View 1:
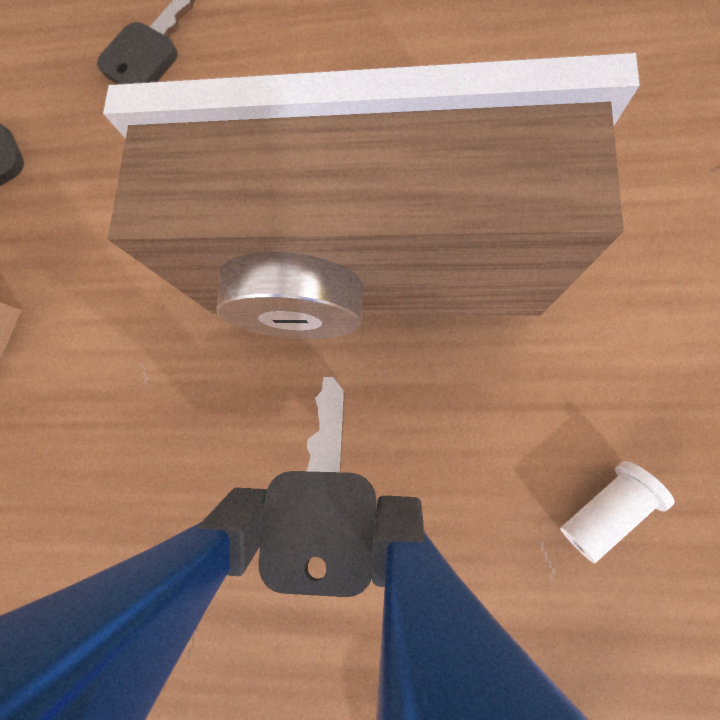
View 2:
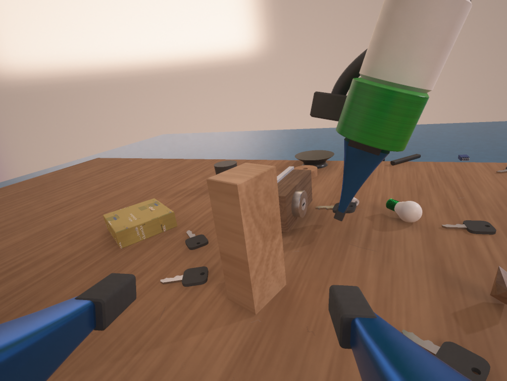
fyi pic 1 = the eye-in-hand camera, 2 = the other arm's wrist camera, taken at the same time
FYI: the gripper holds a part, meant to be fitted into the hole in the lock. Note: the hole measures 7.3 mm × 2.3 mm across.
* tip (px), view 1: (328, 378)
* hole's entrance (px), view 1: (290, 321)
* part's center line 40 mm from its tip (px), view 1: (315, 587)
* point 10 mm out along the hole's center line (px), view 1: (286, 368)
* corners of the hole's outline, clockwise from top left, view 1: (271, 319), (306, 319), (308, 323), (274, 322)
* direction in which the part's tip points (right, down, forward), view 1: [0.04, -0.94, 0.33]
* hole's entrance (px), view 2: (303, 204)
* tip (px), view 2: (315, 208)
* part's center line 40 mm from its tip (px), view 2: (354, 207)
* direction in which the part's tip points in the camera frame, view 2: [-0.87, 0.05, 0.50]
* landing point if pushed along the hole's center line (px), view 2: (306, 207)
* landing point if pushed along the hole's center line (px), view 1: (331, 330)

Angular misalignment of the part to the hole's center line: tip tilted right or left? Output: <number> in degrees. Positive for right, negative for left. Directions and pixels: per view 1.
+1

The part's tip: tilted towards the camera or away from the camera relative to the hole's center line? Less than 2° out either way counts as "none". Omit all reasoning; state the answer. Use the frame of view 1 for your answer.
away

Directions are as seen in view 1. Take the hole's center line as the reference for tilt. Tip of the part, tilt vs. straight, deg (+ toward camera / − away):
-7°

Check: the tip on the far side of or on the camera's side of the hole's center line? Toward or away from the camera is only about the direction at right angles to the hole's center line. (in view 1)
far side

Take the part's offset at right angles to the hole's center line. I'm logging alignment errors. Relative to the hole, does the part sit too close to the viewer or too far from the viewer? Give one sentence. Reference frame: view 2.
It sits too far from the viewer.
